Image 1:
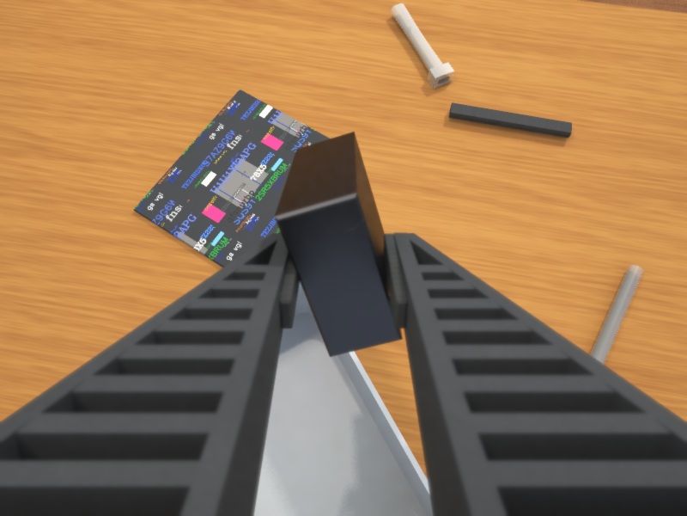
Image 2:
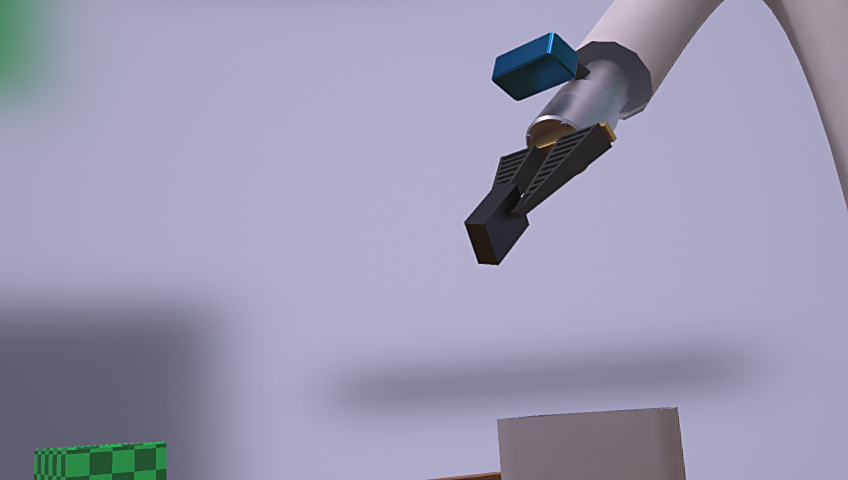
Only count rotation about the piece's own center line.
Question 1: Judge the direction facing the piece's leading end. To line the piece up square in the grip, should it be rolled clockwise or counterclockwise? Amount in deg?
counterclockwise, 17°
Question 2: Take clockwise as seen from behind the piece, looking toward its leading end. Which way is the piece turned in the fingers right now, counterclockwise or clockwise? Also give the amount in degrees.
counterclockwise, 17°
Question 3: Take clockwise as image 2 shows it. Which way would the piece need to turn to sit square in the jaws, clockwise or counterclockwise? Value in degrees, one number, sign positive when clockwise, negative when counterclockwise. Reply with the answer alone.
-17
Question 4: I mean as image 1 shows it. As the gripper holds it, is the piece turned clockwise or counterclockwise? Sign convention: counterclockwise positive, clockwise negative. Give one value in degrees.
17
